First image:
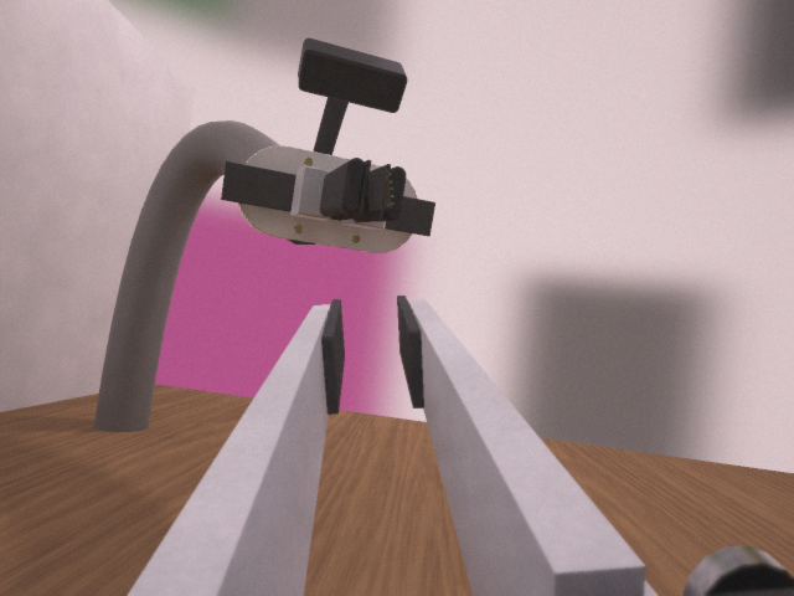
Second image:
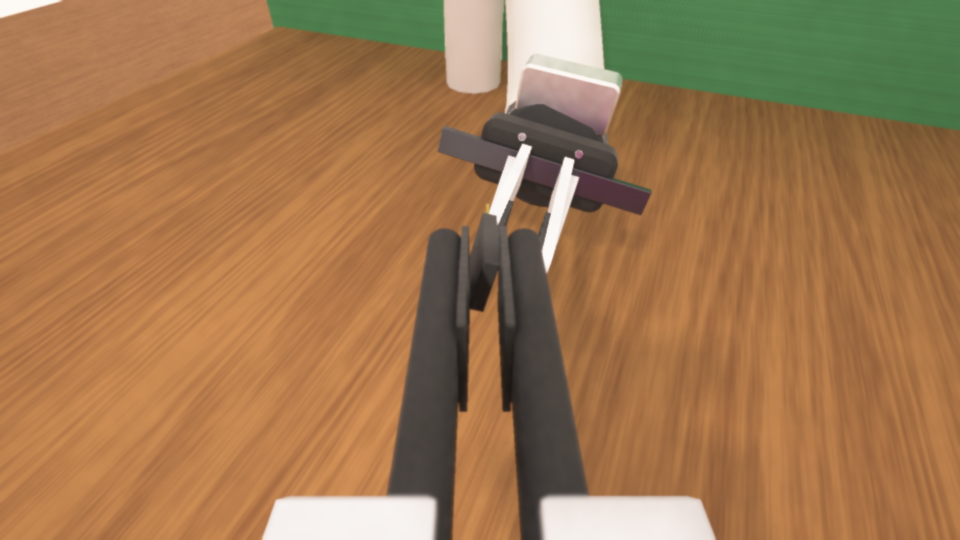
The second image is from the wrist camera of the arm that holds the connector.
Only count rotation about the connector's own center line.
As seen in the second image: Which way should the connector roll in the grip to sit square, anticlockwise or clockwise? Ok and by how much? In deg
15 degrees anticlockwise

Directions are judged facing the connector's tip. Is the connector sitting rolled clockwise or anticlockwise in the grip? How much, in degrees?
15 degrees anticlockwise

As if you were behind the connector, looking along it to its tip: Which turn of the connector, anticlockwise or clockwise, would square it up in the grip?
Anticlockwise

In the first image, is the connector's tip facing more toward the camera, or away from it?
Toward
